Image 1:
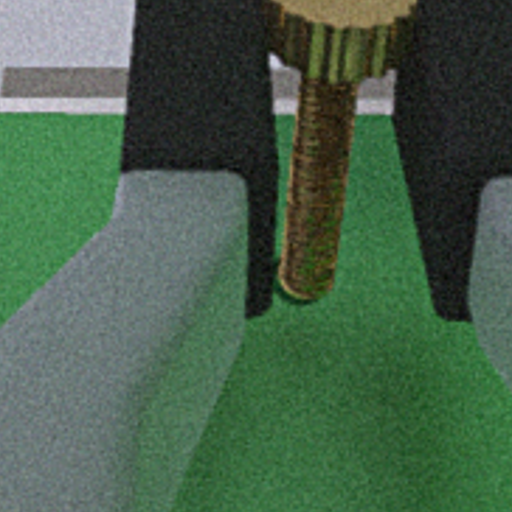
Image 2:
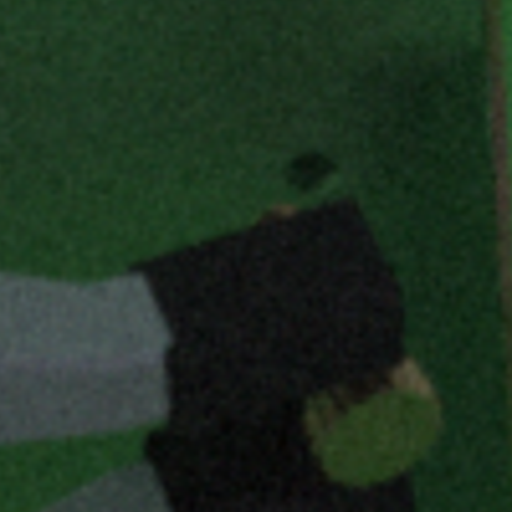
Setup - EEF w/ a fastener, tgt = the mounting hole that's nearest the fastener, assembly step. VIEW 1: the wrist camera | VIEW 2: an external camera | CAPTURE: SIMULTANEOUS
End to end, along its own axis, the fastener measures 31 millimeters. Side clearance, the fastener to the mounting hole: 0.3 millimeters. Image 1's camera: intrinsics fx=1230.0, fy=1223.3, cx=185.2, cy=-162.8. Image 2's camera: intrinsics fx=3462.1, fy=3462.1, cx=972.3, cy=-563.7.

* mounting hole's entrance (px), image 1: (298, 277)
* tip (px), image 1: (306, 280)
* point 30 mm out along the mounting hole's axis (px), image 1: (324, 97)
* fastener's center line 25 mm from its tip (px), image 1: (333, 45)
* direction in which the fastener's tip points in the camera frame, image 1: [-0.05, 0.91, 0.42]
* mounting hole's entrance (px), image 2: (311, 174)
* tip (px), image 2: (276, 221)
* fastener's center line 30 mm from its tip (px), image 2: (379, 433)
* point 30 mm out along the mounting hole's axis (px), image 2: (306, 393)
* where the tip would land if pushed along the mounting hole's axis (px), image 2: (278, 178)
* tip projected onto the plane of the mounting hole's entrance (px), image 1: (301, 312)
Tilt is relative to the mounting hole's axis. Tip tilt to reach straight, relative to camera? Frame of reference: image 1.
20° away from the camera.
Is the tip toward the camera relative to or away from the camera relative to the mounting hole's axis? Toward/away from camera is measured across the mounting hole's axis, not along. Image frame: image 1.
toward
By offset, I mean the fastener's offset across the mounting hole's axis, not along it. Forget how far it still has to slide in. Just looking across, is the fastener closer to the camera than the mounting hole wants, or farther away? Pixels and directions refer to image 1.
closer
